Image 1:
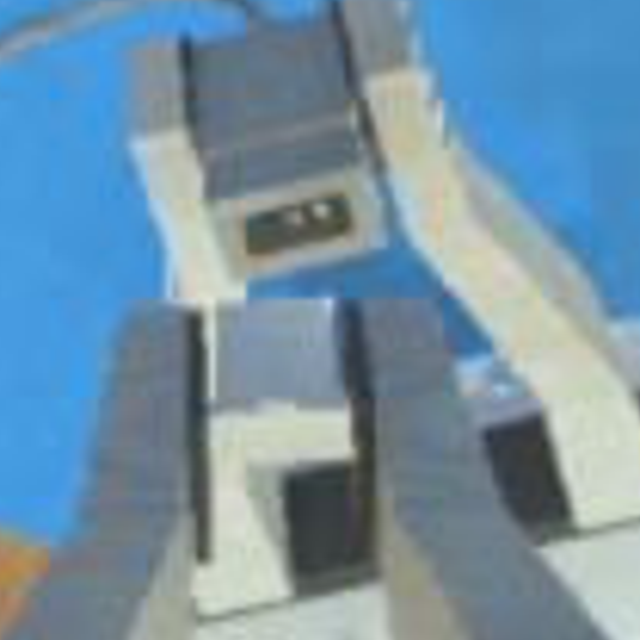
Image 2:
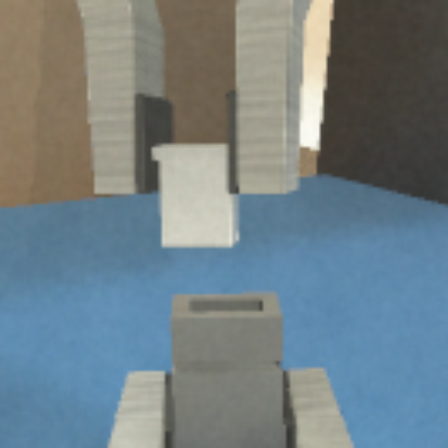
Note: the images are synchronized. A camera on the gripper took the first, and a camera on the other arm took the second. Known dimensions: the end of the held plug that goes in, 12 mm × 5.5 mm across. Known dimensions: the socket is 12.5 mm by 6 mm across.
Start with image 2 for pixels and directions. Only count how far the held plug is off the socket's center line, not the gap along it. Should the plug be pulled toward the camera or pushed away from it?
pushed

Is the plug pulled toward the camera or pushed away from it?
pulled

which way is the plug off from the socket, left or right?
left

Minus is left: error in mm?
-4.0 mm
